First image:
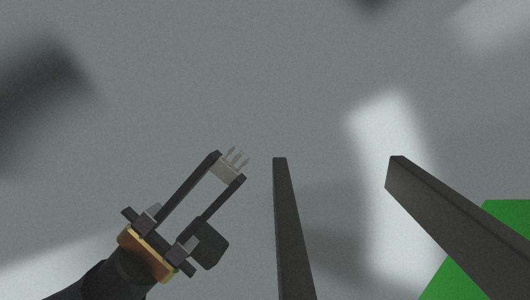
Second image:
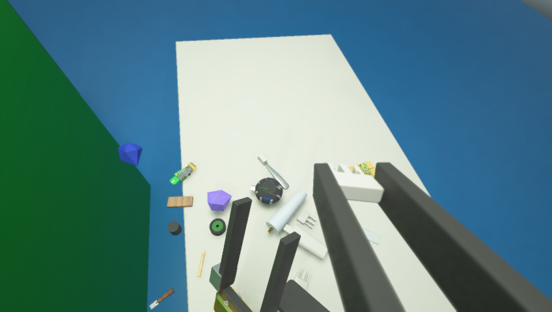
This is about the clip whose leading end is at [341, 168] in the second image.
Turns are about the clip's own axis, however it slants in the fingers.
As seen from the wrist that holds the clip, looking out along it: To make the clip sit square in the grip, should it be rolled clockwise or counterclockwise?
Counterclockwise

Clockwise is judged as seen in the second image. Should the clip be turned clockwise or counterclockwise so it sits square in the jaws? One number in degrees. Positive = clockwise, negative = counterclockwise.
-8

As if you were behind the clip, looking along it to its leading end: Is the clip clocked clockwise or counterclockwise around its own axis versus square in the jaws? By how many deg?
Clockwise, 8°
